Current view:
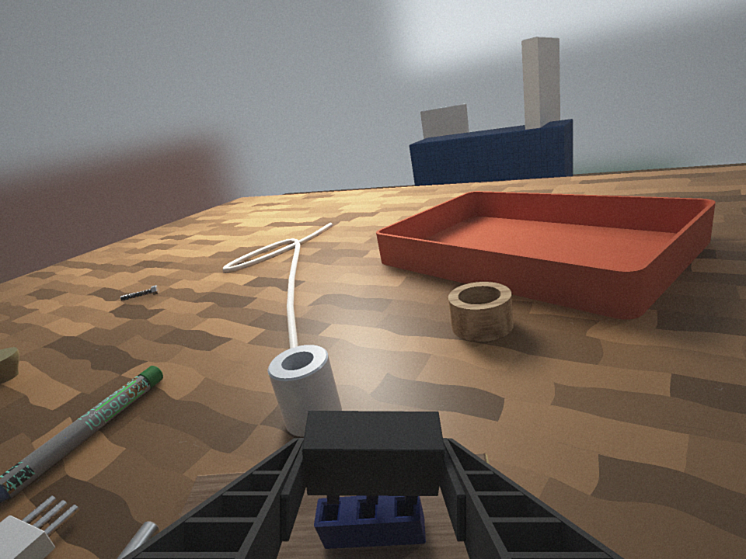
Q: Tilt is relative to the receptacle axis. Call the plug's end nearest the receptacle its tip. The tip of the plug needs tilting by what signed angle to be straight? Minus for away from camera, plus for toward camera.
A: +4°
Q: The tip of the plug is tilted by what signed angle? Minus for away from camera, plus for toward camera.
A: -4°
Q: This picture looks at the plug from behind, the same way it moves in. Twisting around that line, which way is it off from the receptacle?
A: Counterclockwise.
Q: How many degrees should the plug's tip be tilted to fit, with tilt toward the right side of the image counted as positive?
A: 11°
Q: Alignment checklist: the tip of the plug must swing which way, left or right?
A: right
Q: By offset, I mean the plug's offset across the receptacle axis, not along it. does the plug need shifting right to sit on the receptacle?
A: no
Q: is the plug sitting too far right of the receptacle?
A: yes
